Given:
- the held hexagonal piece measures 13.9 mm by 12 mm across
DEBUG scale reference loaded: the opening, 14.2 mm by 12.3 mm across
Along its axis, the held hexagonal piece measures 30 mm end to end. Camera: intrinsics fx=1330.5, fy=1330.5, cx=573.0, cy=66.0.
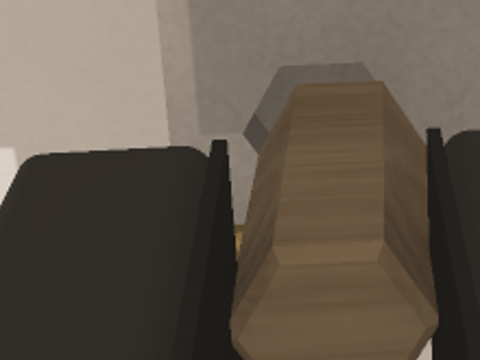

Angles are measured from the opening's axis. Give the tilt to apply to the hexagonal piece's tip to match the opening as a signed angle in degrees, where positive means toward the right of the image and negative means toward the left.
-2°

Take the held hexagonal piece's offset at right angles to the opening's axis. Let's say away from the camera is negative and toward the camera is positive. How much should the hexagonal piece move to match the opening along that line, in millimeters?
-1.0 mm

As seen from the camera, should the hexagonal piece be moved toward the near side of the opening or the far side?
far

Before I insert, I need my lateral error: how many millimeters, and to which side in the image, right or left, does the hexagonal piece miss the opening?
1.6 mm, right

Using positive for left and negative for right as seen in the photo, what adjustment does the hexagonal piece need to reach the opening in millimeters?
+1.6 mm

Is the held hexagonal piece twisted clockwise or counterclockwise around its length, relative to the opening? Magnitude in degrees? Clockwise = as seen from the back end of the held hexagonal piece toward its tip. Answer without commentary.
0°
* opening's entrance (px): (324, 129)
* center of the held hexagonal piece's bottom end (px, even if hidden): (343, 144)
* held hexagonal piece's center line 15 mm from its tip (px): (338, 226)
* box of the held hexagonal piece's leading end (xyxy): [276, 87, 409, 200]
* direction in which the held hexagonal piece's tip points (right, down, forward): [-0.14, -0.35, 0.93]
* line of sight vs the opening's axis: 23°
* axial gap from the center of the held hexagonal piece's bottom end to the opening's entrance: 5.8 mm
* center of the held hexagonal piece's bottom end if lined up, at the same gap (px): (325, 155)
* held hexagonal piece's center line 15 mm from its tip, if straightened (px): (346, 225)
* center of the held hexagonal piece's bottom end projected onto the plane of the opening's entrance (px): (342, 118)
